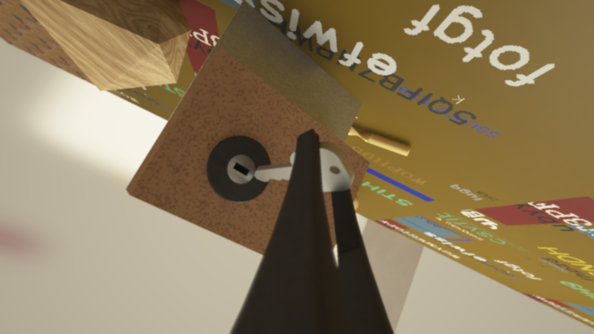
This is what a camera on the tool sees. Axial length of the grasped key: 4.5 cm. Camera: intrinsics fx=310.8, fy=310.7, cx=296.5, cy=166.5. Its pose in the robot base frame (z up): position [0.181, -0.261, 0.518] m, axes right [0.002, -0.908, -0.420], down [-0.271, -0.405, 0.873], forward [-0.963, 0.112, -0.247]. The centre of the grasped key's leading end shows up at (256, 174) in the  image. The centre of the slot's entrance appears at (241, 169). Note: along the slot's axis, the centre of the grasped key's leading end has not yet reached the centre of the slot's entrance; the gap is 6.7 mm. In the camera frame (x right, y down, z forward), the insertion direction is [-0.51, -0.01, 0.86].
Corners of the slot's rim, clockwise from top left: (236, 162), (249, 170), (246, 176), (232, 168)
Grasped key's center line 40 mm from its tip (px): (335, 166)
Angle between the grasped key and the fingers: 63°
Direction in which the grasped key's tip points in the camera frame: [-0.78, 0.09, 0.62]
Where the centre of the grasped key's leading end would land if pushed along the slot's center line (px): (250, 174)
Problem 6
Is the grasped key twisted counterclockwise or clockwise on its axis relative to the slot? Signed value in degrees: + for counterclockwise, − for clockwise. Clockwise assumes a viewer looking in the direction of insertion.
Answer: -17
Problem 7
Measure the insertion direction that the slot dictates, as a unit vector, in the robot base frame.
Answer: [-0.82, 0.57, 0.00]
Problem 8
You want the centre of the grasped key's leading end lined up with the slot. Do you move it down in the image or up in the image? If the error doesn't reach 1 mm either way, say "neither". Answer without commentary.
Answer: Up
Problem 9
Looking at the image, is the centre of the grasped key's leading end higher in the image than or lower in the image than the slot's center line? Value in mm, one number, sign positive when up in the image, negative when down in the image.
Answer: -2.2
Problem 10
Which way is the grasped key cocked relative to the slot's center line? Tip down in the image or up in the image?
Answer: Down
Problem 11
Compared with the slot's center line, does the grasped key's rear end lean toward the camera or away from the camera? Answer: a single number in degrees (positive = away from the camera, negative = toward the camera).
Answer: +20
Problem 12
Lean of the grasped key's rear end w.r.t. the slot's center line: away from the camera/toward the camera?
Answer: Away
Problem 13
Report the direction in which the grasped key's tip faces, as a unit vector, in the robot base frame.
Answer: [-0.62, 0.74, 0.25]
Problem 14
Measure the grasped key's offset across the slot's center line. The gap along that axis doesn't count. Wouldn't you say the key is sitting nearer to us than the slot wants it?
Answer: No
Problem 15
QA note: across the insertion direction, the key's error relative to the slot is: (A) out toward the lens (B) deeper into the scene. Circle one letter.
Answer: B
